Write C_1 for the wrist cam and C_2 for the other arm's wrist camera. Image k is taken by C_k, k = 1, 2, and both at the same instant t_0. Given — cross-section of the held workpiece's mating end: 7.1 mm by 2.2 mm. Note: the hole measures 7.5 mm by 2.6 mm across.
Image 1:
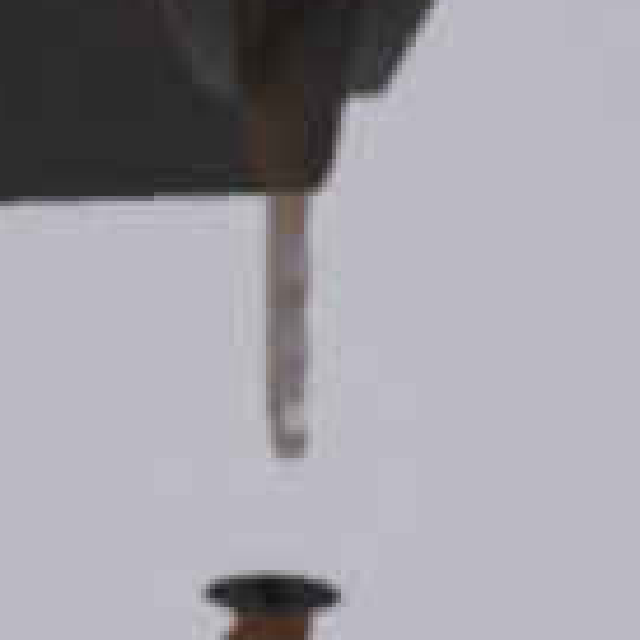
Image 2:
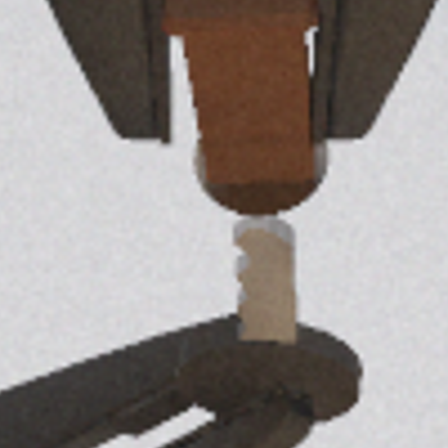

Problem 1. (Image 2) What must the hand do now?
Swing the held workpiece's rear end 2 deg right and 2 deg away from the camera, pivoting on its leading end. Roll it 5 deg clockwise, as seen from its rear end. Shift the held workpiece 1 mm right and 1 mm towards the camera. Then slide it straight in.
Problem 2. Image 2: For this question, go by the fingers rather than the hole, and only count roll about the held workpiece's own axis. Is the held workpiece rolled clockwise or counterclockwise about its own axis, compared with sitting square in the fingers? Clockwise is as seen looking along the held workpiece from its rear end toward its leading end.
Counterclockwise
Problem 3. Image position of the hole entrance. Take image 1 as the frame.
[273, 594]
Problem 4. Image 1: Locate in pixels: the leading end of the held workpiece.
[289, 455]
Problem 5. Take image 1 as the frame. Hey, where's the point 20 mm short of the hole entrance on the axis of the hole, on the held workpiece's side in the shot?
[279, 384]
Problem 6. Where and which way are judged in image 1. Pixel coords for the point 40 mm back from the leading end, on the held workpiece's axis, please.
[288, 9]
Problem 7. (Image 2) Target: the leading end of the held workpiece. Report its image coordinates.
[258, 220]
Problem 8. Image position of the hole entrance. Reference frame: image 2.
[261, 157]
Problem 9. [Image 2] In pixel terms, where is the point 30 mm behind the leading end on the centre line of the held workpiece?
[268, 355]
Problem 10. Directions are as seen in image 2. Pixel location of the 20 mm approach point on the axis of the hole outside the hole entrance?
[274, 257]
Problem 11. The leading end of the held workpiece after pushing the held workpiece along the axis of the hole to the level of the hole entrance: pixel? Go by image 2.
[249, 149]
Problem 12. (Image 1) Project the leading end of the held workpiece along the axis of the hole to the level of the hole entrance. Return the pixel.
[284, 597]
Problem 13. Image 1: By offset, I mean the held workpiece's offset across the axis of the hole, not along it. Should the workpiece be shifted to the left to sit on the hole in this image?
Yes
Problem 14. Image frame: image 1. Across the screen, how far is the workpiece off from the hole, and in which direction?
1 mm to the right
